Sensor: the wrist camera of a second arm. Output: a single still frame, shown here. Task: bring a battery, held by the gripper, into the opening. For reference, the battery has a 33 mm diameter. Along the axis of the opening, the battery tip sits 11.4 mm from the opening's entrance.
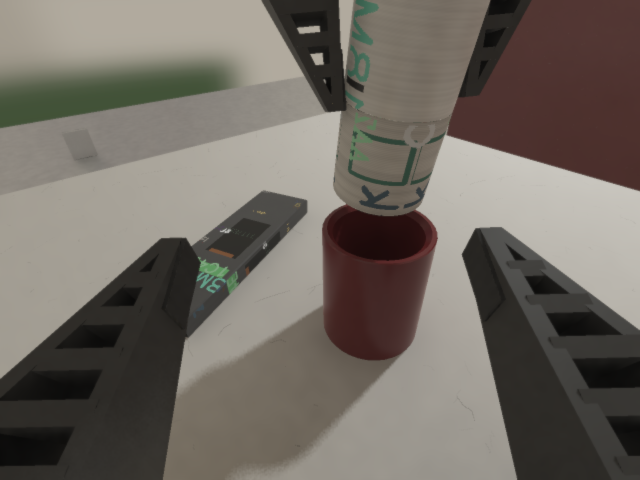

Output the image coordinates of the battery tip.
(377, 188)

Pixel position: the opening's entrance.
(378, 227)

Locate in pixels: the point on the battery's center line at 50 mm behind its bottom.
(412, 30)

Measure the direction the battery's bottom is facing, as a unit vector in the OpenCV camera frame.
[-0.07, 0.74, 0.67]

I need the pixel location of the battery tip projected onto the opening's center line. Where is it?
(381, 200)

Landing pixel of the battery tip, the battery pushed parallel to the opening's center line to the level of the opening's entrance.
(375, 215)

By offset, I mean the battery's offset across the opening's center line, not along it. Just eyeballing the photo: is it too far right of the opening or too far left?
It's too far left.

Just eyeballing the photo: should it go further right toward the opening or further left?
It should go further right.

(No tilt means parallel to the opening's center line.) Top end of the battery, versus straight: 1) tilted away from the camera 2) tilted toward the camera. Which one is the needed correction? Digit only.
1

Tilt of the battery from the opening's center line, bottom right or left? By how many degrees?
left, 6°

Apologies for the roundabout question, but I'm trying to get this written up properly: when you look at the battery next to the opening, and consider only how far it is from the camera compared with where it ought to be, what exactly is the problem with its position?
It's too far from the camera

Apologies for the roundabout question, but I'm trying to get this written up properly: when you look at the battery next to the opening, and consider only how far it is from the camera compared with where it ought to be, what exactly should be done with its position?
Move it closer to the camera
